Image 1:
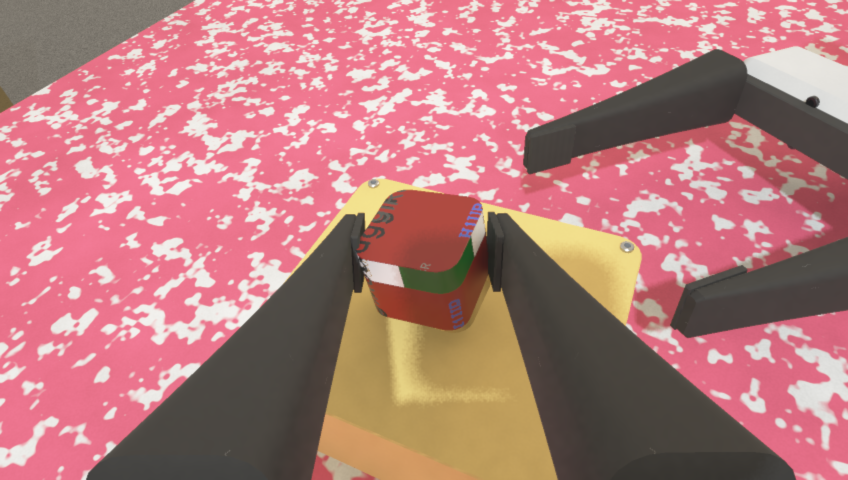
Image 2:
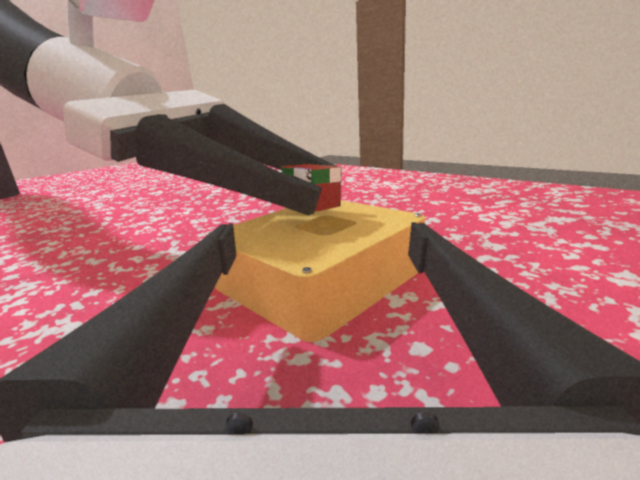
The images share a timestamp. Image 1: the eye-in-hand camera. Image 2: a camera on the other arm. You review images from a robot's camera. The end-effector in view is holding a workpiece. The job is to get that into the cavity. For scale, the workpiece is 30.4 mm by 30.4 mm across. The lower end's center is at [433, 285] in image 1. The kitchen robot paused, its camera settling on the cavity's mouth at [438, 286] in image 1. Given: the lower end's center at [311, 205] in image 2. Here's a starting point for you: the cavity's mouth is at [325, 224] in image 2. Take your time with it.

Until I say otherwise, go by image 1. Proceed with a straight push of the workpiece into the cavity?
Not yet. Swing the workpiece's upper end 6.0 deg to the right and 2.8 deg nearer to the camera, pivoting on its lower end. Twist it 2.4 deg clockwise, as seen from its upper end. Move the workpiece 1.6 mm to the right and 9.2 mm further from the camera. Then slide it straight in.
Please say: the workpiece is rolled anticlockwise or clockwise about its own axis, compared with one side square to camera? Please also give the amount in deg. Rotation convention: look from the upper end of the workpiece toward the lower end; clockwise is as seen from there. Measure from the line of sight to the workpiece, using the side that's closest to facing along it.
31.4 deg clockwise
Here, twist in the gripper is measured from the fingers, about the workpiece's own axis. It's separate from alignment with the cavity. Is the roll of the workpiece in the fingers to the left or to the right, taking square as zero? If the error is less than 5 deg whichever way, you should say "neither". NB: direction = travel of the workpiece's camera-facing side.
left
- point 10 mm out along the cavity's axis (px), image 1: [437, 266]
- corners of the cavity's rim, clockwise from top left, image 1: [415, 242], [499, 265], [465, 338], [374, 307]
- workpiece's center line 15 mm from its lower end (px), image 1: [425, 251]
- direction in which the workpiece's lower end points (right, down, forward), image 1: [0.18, 0.72, 0.68]
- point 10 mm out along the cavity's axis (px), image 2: [324, 209]
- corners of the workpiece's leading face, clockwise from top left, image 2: [278, 205], [310, 200], [344, 205], [312, 212]
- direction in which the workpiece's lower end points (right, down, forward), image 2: [-0.01, 0.96, 0.28]
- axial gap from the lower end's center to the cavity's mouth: 11.9 mm
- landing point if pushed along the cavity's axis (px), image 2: [312, 223]
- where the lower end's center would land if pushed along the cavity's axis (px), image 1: [435, 308]
